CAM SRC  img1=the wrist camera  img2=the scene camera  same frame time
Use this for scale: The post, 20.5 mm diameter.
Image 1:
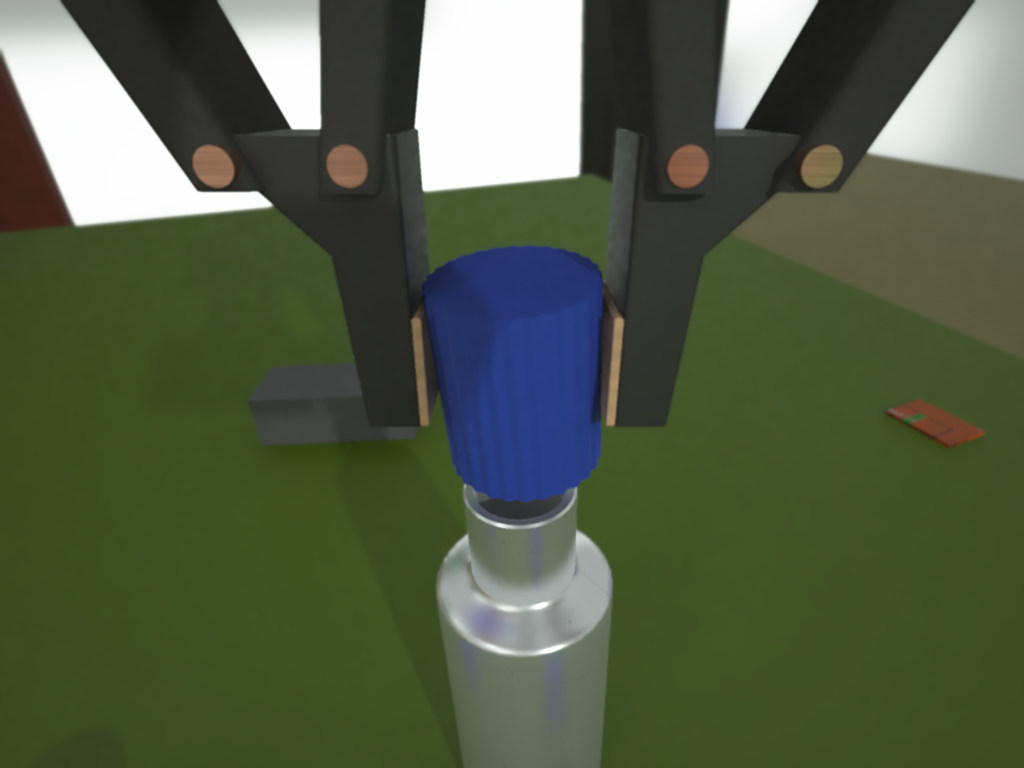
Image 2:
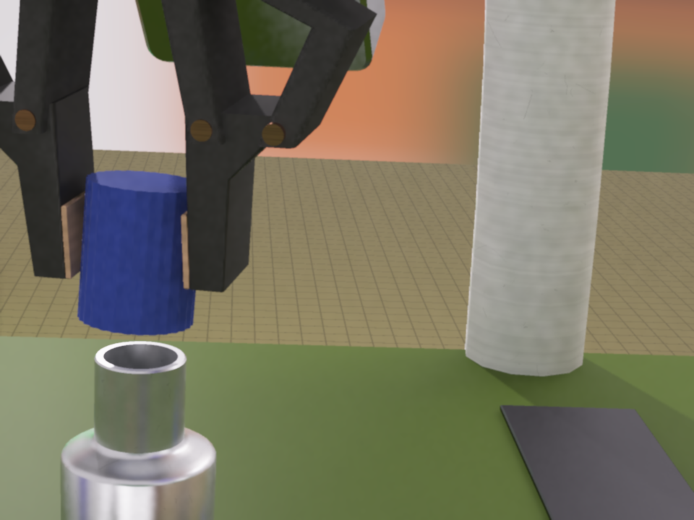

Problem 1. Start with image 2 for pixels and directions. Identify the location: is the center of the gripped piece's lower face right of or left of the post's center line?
left

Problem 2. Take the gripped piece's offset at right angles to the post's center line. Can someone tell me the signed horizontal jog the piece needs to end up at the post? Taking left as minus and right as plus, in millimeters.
+1.2 mm

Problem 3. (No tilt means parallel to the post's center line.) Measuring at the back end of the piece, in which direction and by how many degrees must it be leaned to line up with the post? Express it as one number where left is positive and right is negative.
+3°

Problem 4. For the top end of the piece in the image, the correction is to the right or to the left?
left

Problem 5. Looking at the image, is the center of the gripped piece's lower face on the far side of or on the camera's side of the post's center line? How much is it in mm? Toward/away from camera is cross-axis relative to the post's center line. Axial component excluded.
0.6 mm to the far side

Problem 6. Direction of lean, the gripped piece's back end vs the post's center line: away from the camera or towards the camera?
away

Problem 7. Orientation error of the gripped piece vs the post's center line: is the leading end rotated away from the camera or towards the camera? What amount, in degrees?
3° towards
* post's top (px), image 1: x=519, y=486
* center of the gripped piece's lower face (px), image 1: x=525, y=448
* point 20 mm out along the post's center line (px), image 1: x=515, y=391
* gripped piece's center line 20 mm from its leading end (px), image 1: x=517, y=347
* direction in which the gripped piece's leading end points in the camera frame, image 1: [0.07, 0.82, 0.56]
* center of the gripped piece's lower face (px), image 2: x=135, y=318
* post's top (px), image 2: x=140, y=356
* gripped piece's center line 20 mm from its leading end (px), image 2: x=142, y=231
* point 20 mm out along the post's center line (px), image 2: x=141, y=270
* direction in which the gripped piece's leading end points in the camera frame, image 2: [-0.11, 0.97, 0.22]
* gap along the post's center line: 8.6 mm
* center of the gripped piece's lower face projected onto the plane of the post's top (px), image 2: x=135, y=355
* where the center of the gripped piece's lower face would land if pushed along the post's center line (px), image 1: x=527, y=486
